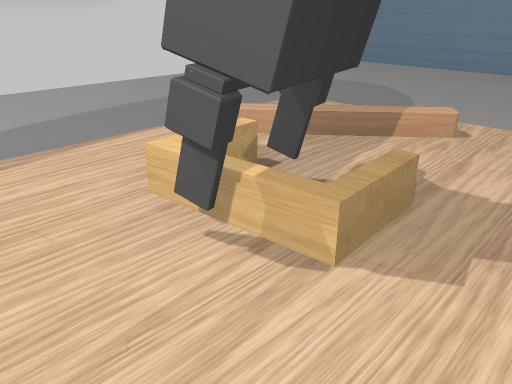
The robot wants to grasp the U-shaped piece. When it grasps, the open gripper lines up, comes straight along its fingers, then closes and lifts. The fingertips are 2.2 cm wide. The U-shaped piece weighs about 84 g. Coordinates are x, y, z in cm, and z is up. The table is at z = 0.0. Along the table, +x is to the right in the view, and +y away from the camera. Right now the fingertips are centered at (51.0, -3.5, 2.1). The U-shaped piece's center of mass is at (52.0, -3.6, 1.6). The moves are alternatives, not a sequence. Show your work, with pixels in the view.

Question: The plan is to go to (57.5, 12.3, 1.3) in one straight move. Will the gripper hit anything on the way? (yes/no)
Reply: Path of the gripper's tip: (244, 172) to (320, 120)
Height above the table: 2.1 cm to 1.3 cm
After 1.8 cm, a finger hits the U-shaped piece at (234, 169).
Answer: yes

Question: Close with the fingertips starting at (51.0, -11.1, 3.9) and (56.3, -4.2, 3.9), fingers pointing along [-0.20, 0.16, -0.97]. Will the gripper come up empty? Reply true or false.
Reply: Open fingertips: (239, 193) and (340, 145)
Their height above the table: 3.9 cm
Way in: clear.
Between the pads: nothing. They close 0.4 cm short of it.
Answer: true

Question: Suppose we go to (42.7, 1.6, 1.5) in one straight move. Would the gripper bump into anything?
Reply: Path of the gripper's tip: (244, 172) to (127, 153)
Height above the table: 2.1 cm to 1.5 cm
After 2.7 cm, a finger hits the U-shaped piece at (237, 140).
Answer: Yes

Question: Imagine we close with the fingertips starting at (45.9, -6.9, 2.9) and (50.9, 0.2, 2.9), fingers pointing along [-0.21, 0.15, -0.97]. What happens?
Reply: Open fingertips: (141, 178) and (244, 139)
Their height above the table: 2.9 cm
Way in: clear.
The fingers overlap it by 0.6 cm from their tips.
Width at the pads: 1.6 cm
Once gripped, the pads press on it head-on.
Weight: about 84 g
Center of mass: (262, 180)
The pads can hold that.
Answer: It's held firmly, and lifts cleanly.

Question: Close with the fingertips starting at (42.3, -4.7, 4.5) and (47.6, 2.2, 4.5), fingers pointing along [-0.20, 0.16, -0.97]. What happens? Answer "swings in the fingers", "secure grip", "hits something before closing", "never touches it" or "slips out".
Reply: Open fingertips: (81, 136) and (196, 109)
Their height above the table: 4.5 cm
Way in: clear.
Between the pads: nothing. They close 1.0 cm short of it.
Answer: never touches it

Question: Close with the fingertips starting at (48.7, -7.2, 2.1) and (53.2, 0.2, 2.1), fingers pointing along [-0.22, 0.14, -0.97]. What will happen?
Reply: Open fingertips: (197, 197) and (280, 153)
Their height above the table: 2.1 cm
Way in: clear.
The fingers overlap it by 1.5 cm from their tips.
Width at the pads: 1.7 cm
Once gripped, the pads press on it head-on.
Weight: about 84 g
Center of mass: (262, 180)
The pads can hold that.
Answer: It's held firmly, and lifts cleanly.

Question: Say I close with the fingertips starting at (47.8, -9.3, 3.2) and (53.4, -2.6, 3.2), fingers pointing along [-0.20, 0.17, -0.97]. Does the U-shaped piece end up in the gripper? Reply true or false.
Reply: Open fingertips: (170, 192) and (285, 149)
Their height above the table: 3.2 cm
Way in: clear.
The fingers overlap it by 0.3 cm from their tips.
Width at the pads: 1.5 cm
Once gripped, the pads press on it head-on.
Weight: about 84 g
Center of mass: (262, 180)
The pads can hold that.
Answer: true

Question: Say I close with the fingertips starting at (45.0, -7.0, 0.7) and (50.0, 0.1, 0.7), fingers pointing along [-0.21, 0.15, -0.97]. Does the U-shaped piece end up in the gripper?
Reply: Open fingertips: (129, 219) and (231, 172)
Their height above the table: 0.7 cm
Way in: clear.
The fingers overlap it by 2.9 cm from their tips.
Width at the pads: 1.5 cm
Once gripped, the pads press on it head-on.
Weight: about 84 g
Center of mass: (262, 180)
The pads can hold that.
Answer: Yes
